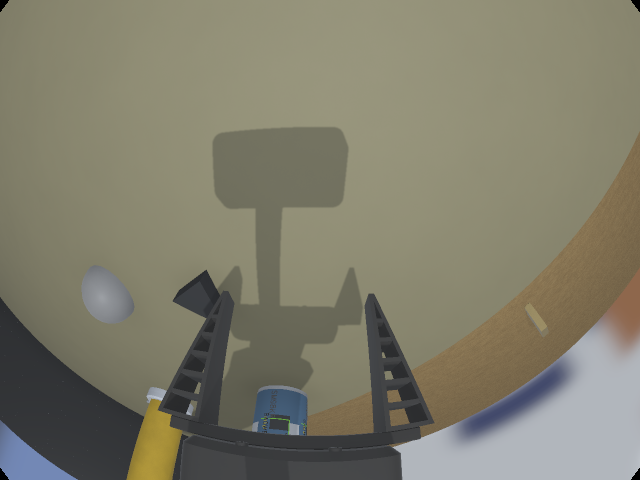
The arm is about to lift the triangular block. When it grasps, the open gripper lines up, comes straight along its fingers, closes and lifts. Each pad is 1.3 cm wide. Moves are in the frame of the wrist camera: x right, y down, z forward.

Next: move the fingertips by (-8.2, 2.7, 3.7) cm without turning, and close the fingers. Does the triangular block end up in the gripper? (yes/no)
no
